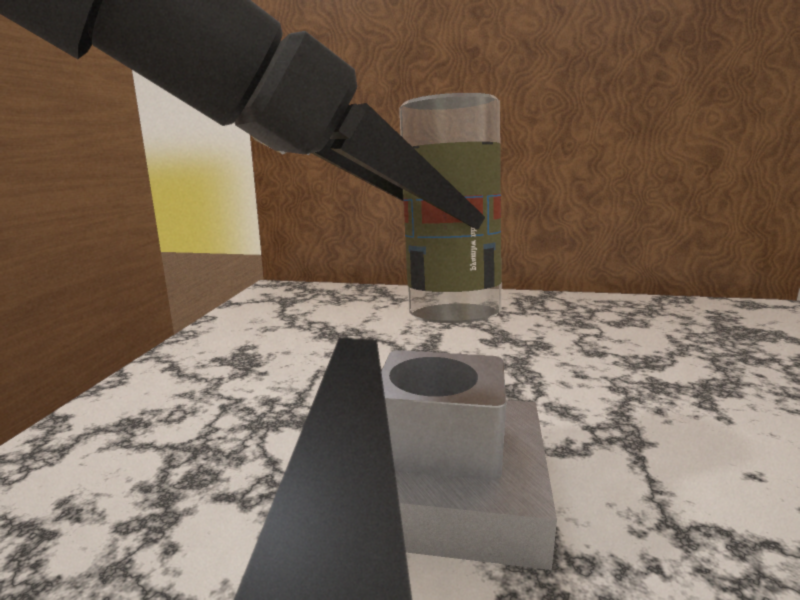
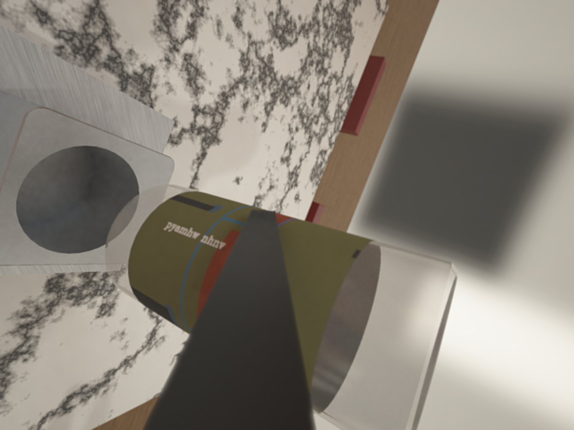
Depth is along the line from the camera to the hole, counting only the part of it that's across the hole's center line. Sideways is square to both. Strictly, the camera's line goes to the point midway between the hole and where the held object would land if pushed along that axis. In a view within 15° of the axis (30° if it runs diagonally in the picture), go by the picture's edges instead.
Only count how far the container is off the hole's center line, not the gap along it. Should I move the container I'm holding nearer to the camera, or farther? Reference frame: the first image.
I should move it farther.
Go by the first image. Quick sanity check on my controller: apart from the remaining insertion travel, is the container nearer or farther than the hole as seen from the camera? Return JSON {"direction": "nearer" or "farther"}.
{"direction": "nearer"}
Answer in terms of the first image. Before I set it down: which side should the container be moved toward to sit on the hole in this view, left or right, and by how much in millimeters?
Left, 12.1 millimeters
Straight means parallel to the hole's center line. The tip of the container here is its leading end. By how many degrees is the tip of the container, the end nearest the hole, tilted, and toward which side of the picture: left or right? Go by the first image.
3° to the right
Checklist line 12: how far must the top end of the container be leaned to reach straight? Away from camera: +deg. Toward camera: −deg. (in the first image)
-6°
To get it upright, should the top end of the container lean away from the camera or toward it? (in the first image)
toward
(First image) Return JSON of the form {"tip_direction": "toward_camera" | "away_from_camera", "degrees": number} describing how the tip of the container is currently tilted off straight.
{"tip_direction": "toward_camera", "degrees": 6}
